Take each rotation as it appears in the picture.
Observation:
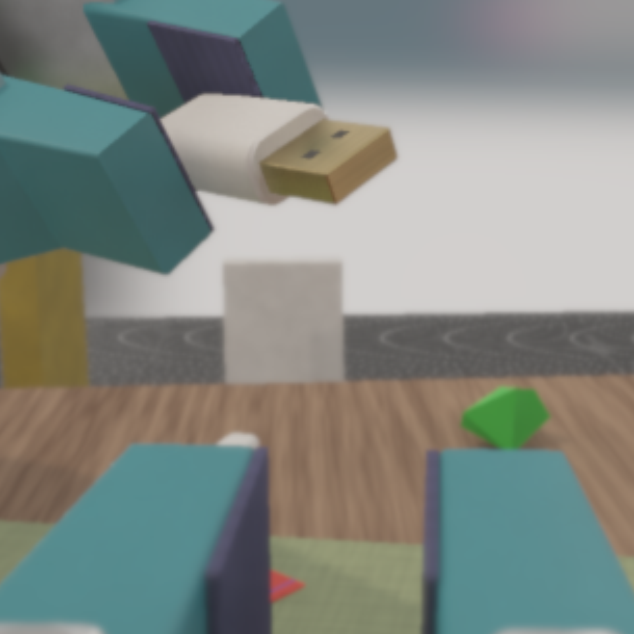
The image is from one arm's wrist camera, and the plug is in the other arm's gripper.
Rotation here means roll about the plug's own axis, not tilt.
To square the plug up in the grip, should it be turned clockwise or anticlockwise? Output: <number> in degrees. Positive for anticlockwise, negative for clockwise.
9
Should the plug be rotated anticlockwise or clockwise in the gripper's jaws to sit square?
anticlockwise
